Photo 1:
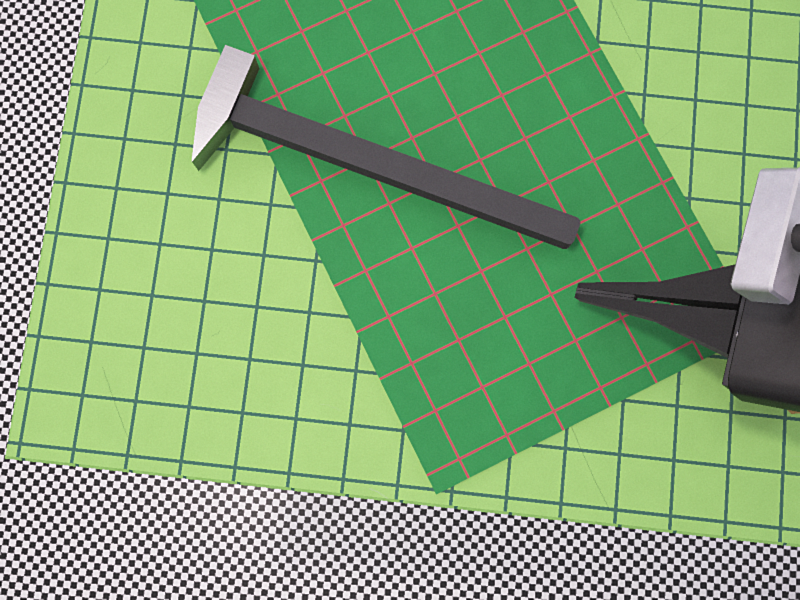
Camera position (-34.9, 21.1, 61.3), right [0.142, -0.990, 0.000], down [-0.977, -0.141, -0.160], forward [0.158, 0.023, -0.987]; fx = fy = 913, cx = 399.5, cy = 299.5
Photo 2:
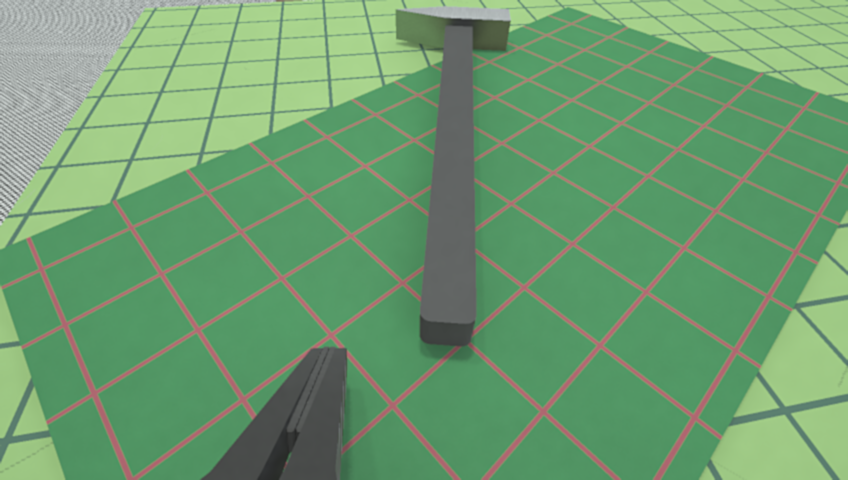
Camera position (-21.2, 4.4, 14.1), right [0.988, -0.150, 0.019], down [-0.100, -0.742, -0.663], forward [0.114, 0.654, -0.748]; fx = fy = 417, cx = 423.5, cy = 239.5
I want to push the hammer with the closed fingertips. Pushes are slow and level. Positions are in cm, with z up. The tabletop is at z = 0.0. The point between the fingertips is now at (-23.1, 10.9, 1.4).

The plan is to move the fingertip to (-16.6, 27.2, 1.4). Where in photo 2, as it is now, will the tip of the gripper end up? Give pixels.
(438, 88)

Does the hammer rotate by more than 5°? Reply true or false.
false
